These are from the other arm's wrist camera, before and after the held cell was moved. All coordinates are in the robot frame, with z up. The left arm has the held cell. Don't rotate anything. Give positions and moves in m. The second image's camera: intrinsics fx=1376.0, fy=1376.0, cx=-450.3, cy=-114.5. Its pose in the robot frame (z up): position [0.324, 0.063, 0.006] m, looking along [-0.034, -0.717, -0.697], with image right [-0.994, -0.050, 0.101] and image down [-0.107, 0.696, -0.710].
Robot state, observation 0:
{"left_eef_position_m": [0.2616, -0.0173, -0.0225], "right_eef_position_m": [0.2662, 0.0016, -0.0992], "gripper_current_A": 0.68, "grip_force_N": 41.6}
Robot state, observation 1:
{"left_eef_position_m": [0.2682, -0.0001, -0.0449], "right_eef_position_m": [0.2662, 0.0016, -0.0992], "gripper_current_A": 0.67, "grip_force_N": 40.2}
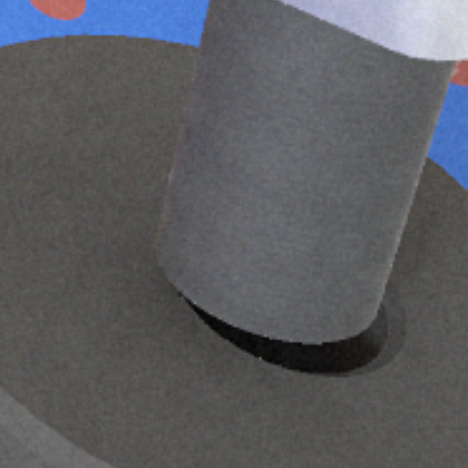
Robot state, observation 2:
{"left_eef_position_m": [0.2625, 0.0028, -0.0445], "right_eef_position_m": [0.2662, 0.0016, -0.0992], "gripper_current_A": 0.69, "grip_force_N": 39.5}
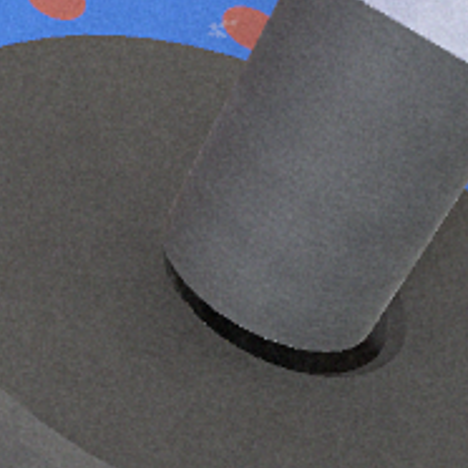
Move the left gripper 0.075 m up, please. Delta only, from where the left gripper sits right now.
[0.0000, 0.0000, 0.0750]

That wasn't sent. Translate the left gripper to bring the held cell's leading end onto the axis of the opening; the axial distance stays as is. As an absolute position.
[0.2593, 0.0006, -0.0446]

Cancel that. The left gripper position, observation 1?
[0.2682, -0.0001, -0.0449]
